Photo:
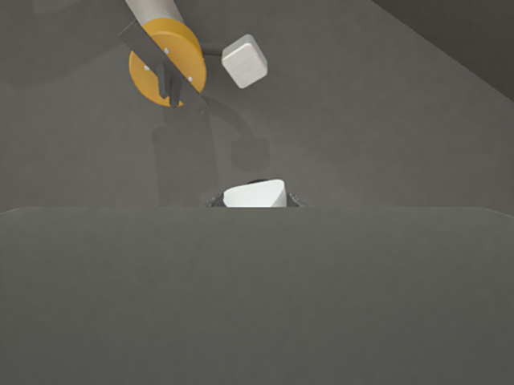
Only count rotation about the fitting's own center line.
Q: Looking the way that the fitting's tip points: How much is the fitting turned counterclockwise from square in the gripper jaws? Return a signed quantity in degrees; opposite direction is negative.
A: 11
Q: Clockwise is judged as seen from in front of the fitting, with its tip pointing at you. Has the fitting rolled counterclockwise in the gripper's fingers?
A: no
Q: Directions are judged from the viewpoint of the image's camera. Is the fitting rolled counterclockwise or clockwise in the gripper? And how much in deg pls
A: 11° counterclockwise
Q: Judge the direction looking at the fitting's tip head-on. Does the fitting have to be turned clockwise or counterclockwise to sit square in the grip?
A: counterclockwise
